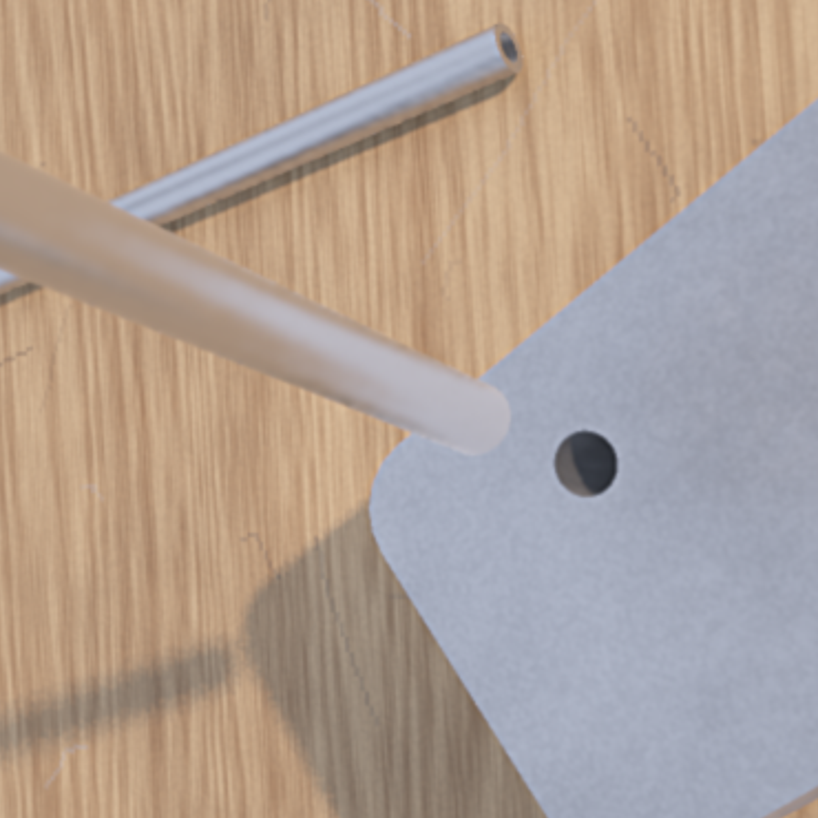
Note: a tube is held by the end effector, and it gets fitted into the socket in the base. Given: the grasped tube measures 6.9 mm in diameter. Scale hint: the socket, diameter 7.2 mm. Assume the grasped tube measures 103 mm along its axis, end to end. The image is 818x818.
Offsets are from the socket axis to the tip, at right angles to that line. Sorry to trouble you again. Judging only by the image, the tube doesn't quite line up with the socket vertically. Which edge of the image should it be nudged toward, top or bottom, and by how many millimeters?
Bottom, 5 mm

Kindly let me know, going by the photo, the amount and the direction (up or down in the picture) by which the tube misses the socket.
Up, 5 mm

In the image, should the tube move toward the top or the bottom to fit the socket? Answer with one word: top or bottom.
bottom

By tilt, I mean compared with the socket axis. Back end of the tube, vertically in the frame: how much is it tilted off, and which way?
10.7°, up

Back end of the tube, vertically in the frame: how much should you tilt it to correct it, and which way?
10.7°, down

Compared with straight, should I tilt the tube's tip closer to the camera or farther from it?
Closer to the camera.

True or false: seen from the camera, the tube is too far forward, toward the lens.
True
